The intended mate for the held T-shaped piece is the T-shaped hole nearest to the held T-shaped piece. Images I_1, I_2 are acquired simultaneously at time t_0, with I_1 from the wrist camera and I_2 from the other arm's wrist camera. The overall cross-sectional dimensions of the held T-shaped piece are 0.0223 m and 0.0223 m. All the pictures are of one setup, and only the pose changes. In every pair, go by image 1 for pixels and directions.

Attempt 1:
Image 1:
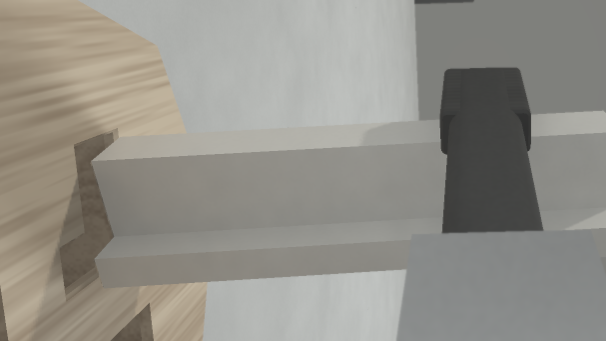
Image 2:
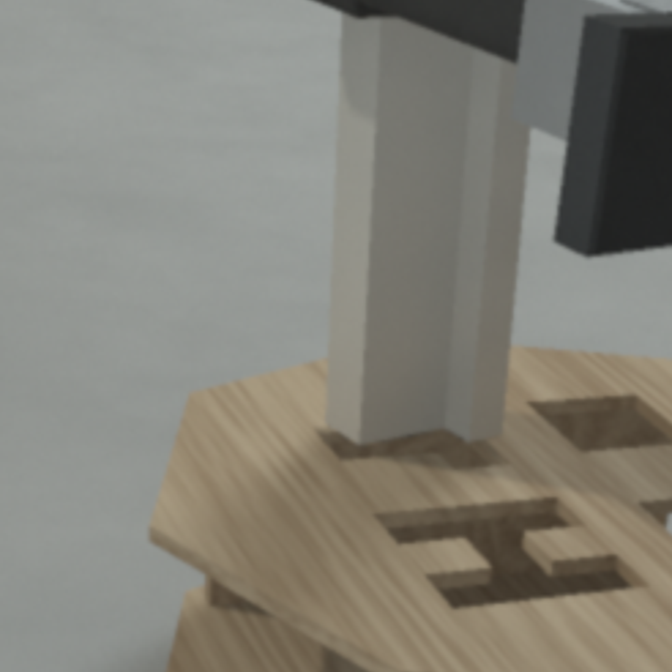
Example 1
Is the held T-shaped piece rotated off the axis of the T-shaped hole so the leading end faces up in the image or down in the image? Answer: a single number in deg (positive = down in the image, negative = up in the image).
+1
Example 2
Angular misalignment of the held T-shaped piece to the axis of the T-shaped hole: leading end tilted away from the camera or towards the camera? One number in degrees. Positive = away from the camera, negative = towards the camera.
-1
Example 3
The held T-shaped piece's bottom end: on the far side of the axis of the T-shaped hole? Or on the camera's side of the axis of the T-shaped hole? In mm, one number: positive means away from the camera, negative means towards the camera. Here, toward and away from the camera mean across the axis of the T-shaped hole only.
+2.2

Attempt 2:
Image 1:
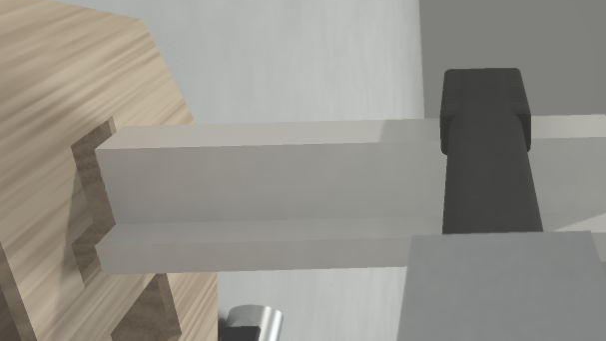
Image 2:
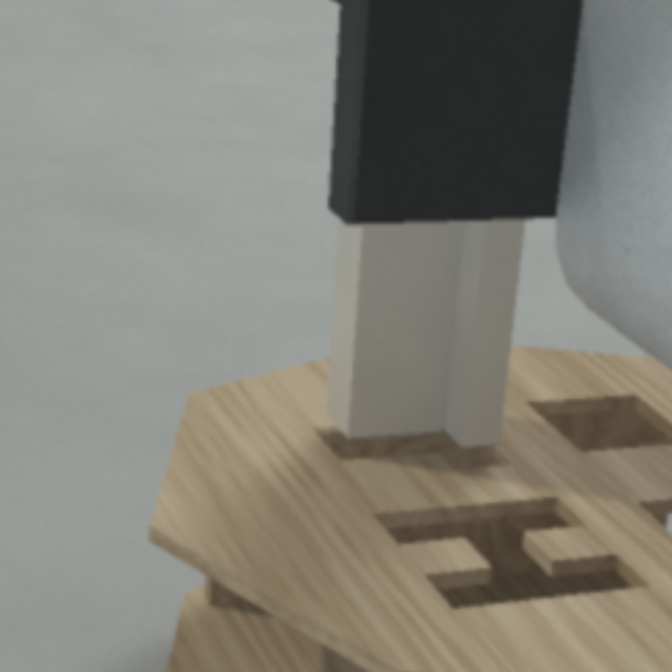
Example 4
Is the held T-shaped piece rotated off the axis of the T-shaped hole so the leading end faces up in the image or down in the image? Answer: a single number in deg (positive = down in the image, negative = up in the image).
0
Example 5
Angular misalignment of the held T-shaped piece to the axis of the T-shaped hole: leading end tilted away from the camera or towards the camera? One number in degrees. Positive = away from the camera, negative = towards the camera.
0
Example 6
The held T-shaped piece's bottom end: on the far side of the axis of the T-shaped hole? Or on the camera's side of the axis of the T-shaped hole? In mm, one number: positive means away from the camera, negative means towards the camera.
0.0

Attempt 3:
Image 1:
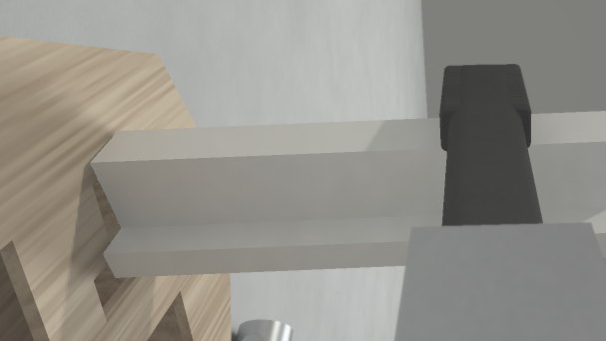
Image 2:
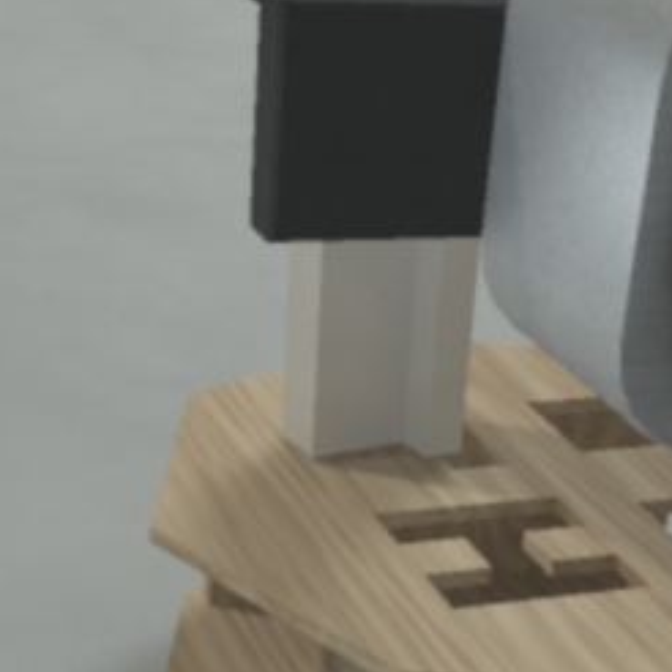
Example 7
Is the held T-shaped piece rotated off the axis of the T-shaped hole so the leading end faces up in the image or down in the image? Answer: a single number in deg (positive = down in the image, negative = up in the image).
+1
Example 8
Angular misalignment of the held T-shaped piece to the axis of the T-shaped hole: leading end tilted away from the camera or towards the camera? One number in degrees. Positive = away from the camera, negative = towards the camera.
0
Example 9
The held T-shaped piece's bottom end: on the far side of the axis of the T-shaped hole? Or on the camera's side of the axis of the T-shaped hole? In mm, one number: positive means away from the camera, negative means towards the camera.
-3.8

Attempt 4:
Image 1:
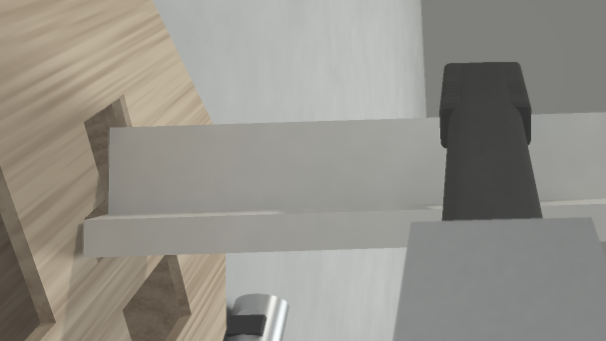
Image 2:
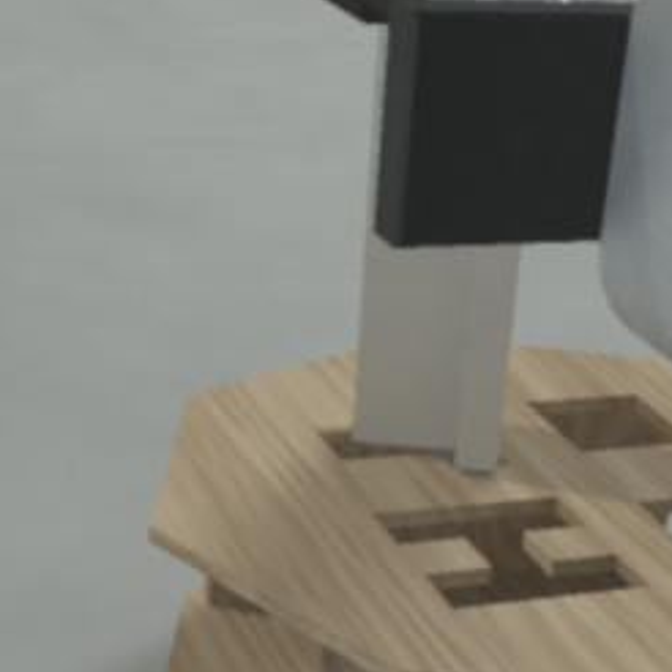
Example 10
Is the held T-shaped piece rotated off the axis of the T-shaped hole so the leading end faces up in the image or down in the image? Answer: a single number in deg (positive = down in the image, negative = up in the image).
0
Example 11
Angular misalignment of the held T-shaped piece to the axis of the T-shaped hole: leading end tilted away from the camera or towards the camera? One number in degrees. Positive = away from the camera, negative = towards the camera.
+1
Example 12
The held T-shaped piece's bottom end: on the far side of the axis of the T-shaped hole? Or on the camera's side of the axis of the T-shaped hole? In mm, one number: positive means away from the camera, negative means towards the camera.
-0.1

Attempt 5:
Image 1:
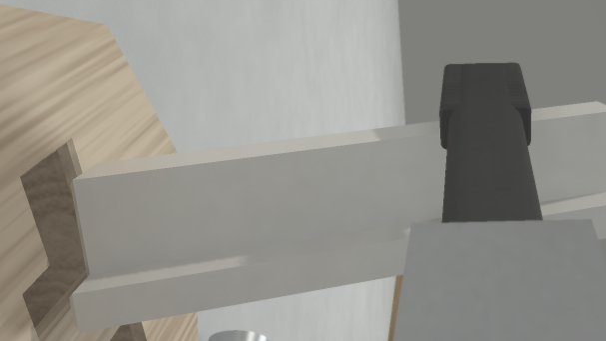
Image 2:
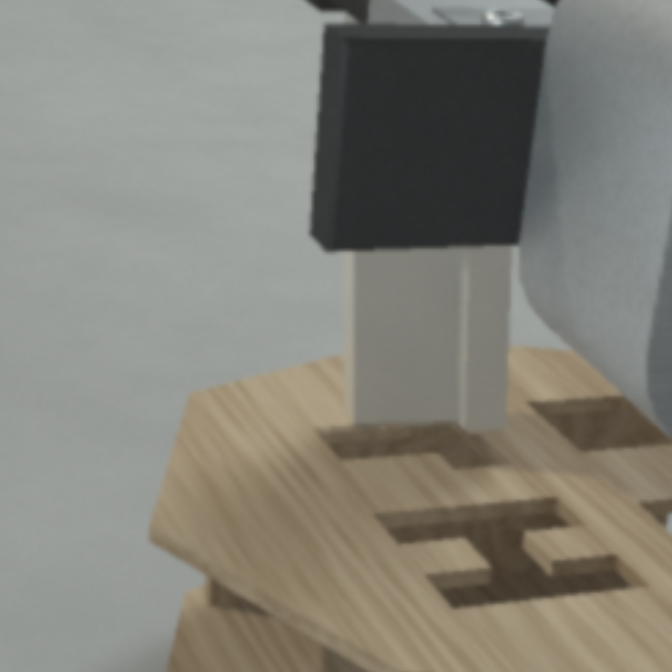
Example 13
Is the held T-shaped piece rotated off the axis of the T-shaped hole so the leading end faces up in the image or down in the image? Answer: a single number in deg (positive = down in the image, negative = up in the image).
+6
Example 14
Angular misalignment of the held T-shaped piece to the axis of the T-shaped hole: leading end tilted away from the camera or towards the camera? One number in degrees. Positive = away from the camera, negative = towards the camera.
-8
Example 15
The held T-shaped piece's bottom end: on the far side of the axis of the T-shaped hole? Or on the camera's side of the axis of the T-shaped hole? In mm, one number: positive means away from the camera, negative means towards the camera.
+2.2

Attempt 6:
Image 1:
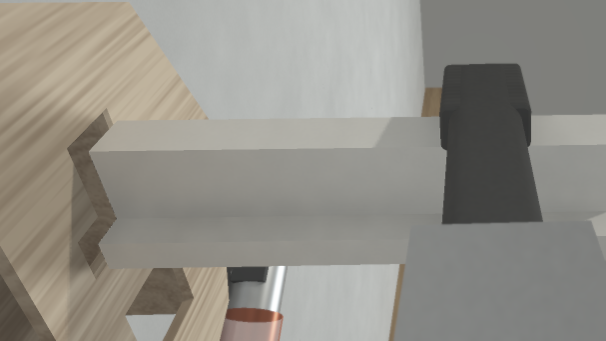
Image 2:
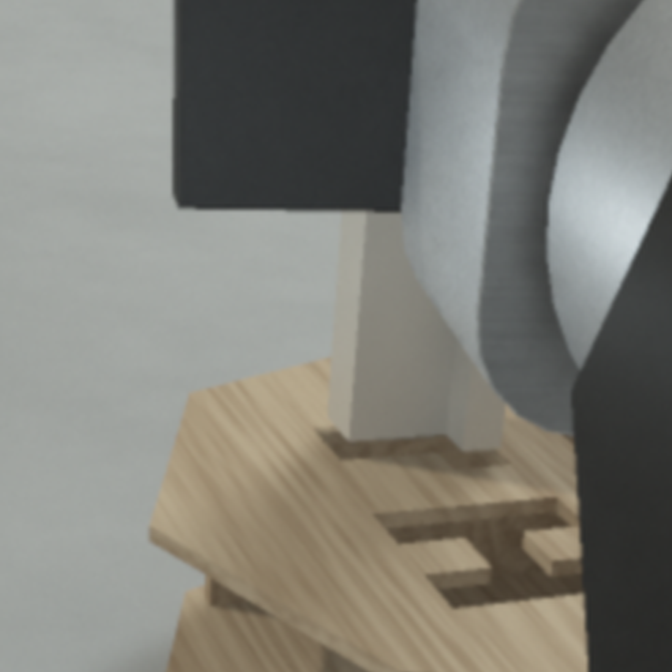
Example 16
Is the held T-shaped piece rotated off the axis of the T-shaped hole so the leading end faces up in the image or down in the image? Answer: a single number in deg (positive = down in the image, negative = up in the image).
0
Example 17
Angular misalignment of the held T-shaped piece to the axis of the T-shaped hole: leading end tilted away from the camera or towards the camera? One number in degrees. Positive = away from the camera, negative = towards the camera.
0
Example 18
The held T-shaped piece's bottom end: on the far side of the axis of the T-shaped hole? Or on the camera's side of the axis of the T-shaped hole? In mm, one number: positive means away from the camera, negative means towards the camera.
-0.4
